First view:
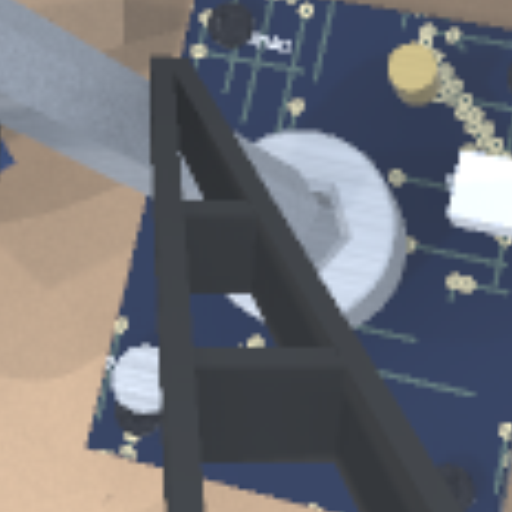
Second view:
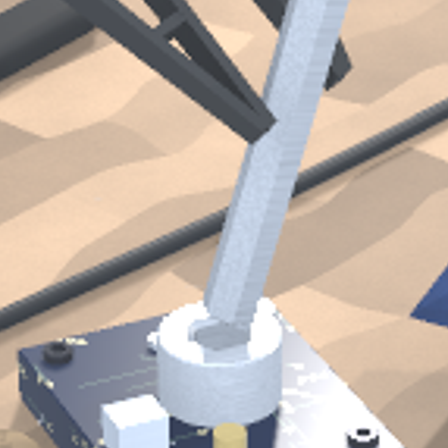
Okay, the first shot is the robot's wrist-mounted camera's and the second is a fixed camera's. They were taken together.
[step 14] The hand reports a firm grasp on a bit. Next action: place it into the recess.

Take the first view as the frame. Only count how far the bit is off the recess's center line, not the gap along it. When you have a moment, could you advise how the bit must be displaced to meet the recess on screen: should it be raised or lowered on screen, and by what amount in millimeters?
Lowered, 0.9 mm
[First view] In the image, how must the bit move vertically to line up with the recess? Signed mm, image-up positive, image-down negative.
-0.9 mm
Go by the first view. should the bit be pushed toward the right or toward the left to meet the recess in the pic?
toward the right
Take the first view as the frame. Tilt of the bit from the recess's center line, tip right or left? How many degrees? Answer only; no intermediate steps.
16° right
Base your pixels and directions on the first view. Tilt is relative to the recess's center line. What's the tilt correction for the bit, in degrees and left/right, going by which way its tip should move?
16° left
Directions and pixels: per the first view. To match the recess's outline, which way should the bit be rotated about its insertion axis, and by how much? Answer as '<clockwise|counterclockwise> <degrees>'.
clockwise 14
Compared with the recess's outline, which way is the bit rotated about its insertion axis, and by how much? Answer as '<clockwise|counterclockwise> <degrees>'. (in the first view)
counterclockwise 14
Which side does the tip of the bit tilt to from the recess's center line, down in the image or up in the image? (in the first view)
down
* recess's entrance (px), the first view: (296,225)
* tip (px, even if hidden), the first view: (281,212)
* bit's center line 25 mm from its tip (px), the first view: (166,149)
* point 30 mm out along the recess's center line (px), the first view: (243,170)
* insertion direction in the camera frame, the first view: [0.27, 0.26, 0.93]
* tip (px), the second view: (226,314)
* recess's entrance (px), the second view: (219,331)
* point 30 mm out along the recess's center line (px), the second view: (216,175)
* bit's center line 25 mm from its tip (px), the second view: (265,181)
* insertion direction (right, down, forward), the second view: [-0.02, 0.82, 0.57]
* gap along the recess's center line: 3.4 mm
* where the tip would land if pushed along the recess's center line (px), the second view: (227,331)
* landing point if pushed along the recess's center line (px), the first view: (287,218)
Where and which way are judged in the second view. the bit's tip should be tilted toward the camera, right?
no
